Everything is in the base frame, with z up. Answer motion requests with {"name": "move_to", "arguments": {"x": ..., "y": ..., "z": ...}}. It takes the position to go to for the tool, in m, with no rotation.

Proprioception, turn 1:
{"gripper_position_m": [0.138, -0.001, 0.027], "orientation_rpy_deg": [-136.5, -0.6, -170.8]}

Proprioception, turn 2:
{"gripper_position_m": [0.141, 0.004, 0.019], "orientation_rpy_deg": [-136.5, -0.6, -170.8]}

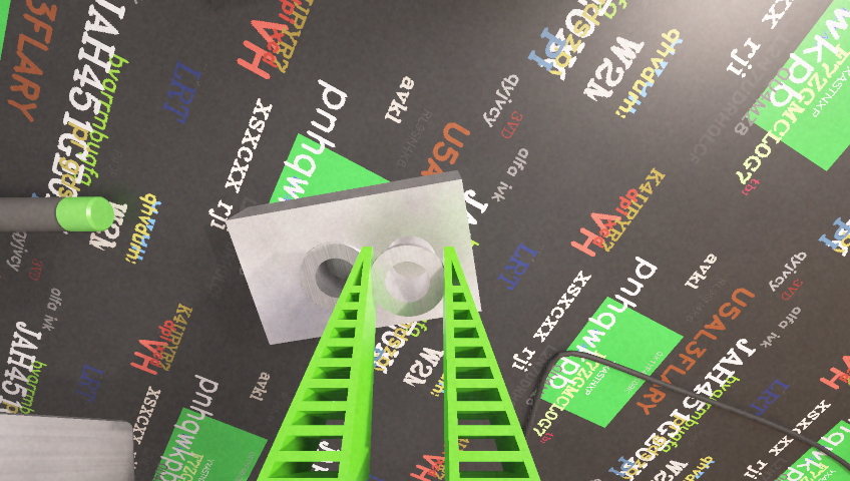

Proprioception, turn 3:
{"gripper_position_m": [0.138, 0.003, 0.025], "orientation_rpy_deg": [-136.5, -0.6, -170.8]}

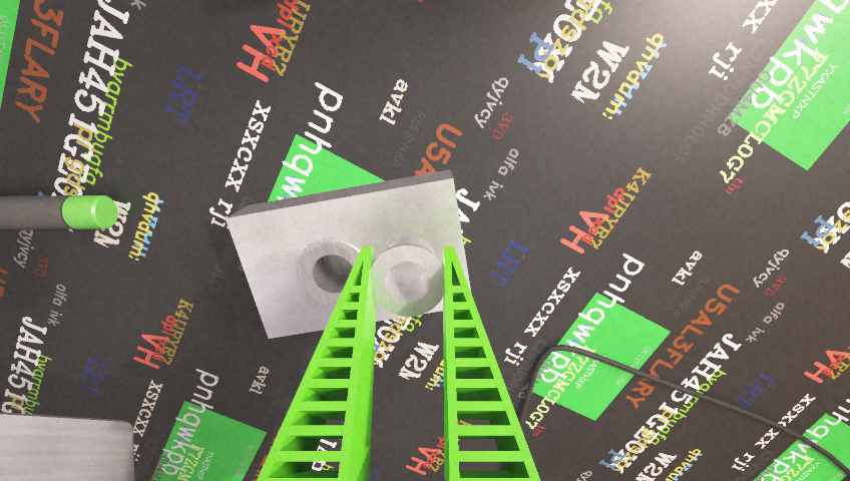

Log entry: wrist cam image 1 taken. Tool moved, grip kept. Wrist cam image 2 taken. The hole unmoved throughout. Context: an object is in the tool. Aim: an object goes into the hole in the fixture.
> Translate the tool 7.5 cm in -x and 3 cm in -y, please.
{"name": "move_to", "arguments": {"x": 0.063, "y": -0.027, "z": 0.025}}
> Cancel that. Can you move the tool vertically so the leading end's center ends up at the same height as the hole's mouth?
{"name": "move_to", "arguments": {"x": 0.138, "y": 0.003, "z": -0.014}}
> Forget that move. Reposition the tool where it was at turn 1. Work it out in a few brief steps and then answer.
Now at [0.138, 0.003, 0.025]
Move by [0.000, -0.004, 0.002]
x: 0.138 + 0.000 = 0.138
y: 0.003 - 0.004 = -0.001
z: 0.025 + 0.002 = 0.027
Answer: {"name": "move_to", "arguments": {"x": 0.138, "y": -0.001, "z": 0.027}}
